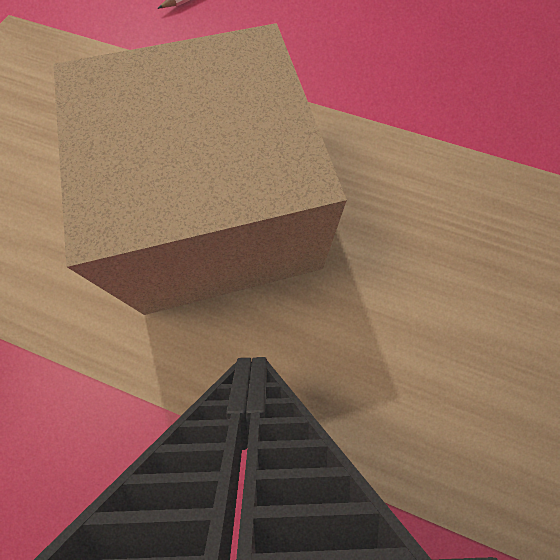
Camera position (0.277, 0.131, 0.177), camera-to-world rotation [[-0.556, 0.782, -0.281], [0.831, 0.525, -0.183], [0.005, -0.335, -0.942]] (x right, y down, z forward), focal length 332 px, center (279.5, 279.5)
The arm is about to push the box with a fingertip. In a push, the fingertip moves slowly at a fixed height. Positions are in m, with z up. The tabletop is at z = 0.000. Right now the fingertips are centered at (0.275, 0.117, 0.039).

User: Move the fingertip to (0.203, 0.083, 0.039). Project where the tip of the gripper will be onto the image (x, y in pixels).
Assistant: (280, 203)

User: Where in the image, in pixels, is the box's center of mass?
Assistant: (205, 179)

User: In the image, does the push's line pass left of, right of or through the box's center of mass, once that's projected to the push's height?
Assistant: Right of it

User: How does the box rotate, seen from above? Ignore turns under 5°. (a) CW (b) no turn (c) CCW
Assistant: c
